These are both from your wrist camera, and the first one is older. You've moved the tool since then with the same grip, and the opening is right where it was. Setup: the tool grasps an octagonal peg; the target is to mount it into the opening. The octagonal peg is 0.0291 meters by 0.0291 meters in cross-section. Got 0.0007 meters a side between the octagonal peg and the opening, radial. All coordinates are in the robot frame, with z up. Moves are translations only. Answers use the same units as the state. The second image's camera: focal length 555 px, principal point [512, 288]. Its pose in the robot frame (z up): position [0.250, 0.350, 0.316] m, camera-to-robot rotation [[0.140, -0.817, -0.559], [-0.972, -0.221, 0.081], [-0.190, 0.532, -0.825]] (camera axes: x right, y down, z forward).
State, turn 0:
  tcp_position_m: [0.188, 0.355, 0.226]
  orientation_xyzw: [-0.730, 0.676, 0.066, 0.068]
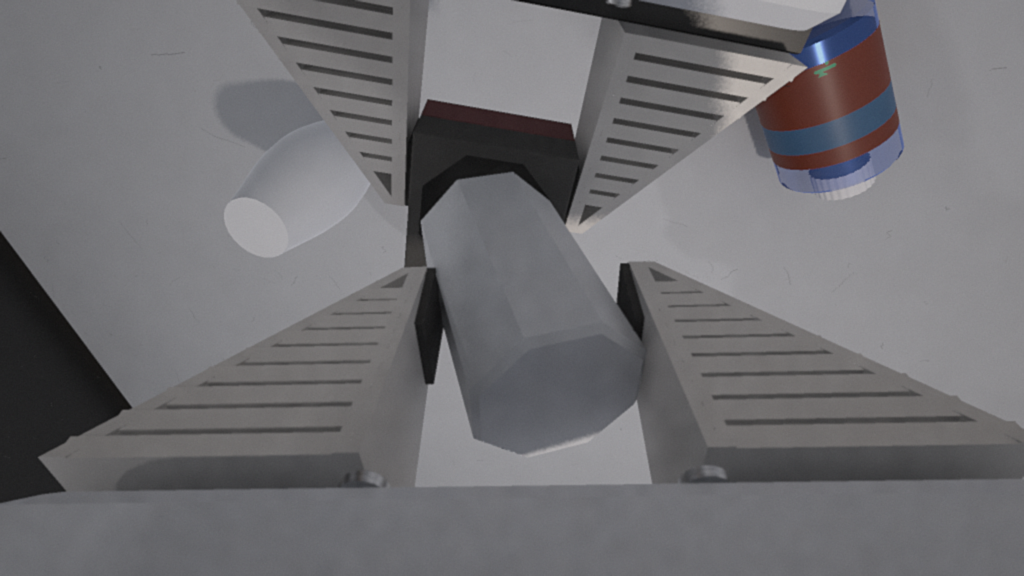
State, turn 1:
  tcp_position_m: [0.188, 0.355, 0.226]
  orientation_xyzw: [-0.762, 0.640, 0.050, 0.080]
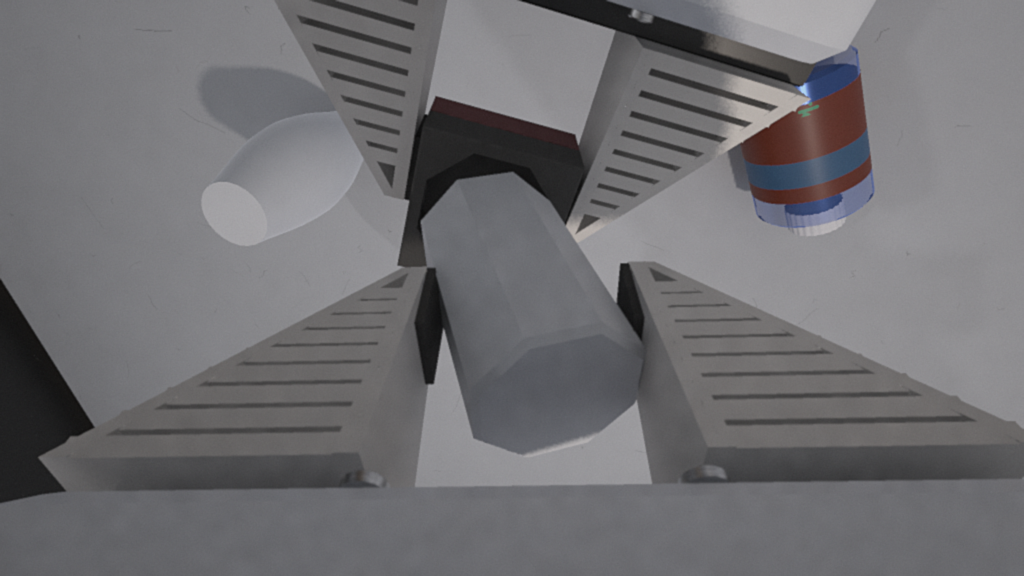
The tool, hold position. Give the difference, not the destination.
[0.000, 0.000, 0.000]
